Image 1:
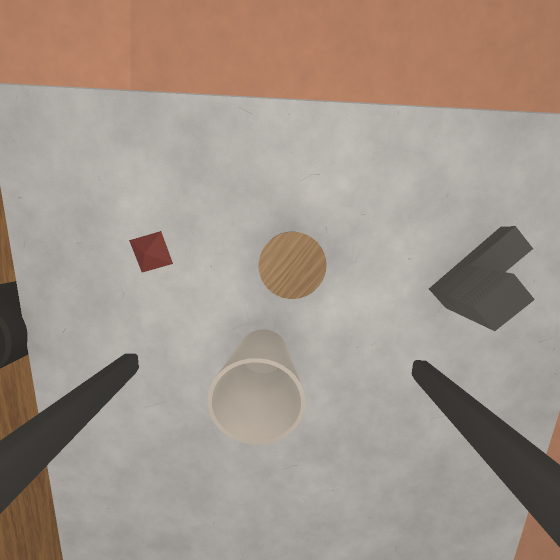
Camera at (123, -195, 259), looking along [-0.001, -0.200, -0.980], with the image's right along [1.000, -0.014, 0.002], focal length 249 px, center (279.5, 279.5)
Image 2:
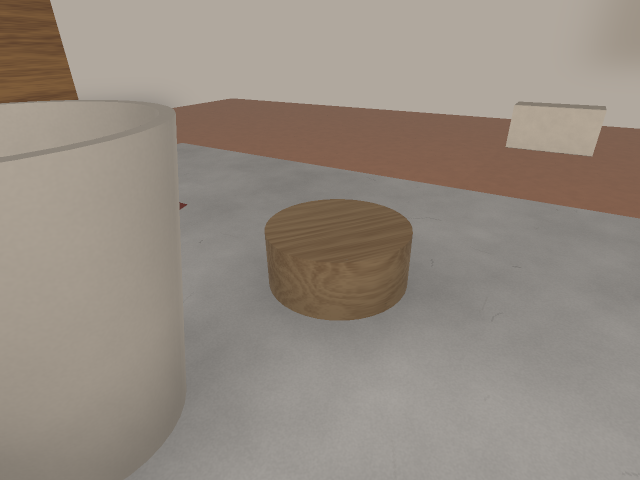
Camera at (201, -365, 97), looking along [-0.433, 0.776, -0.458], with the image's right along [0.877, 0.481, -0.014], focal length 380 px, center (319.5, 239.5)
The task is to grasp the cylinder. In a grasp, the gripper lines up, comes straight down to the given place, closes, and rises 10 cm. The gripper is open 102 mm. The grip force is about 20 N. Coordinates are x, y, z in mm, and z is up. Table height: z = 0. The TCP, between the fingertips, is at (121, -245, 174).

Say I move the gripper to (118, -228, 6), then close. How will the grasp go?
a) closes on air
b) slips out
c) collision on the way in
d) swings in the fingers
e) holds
e
